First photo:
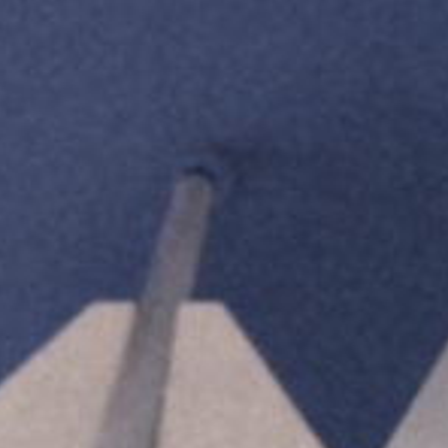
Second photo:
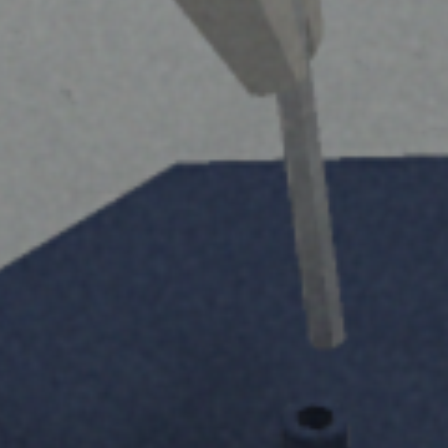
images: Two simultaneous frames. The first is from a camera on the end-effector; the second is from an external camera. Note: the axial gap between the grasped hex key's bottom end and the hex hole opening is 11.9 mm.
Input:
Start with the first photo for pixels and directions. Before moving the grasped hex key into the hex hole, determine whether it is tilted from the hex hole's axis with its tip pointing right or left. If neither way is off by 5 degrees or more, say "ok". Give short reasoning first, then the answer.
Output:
Tip at [194, 190]
50 mm back along its center line: [141, 392]
If it were straight, that would be at [156, 314]
The difference has a component of 17.1 px left
At about 12.78 px/mm, that's 17.1 / 12.78 = 1.3 mm
Its back end leans asin(1.3 / 50) = 1° that way, so its tip points right
Answer: ok

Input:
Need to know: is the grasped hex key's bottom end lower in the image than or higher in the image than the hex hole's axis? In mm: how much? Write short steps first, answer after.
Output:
Tip at [194, 190], hex hole at [199, 183]
Gap along the axis ≈ 11.9 mm
Pushed straight in, it lands at [199, 172]
Its miss has a component of 10.9 px up in the image
Scale that way ≈ 7.6 px/mm
Offset = 10.9 / 7.6 = 1.4 mm
Answer: 1.4 mm higher

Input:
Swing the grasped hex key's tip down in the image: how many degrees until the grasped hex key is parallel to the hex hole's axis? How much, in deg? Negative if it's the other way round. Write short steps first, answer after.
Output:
Tip at [194, 190]
50 mm back along its center line: [141, 392]
If it were straight, that would be at [156, 314]
The difference has a component of 79.5 px down in the image
At about 12.24 px/mm, that's 79.5 / 12.24 = 6.5 mm
Its back end leans asin(6.5 / 50) = 7° that way, so its tip points up in the image
Answer: 7
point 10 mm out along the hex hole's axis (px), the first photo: [195, 199]
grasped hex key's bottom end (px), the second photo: [327, 341]
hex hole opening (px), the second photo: [315, 417]
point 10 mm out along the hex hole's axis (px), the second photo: [315, 352]
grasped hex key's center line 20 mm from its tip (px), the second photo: [308, 199]
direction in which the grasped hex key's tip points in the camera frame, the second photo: [0.17, 0.74, 0.65]
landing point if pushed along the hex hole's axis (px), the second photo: [326, 419]

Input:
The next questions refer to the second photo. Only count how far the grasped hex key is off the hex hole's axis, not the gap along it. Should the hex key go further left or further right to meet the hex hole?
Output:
left

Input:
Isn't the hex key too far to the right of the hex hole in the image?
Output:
Yes

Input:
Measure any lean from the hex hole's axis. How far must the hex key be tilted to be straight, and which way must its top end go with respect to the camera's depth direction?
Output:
3 degrees, top end toward the camera

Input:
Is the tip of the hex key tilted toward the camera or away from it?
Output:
toward
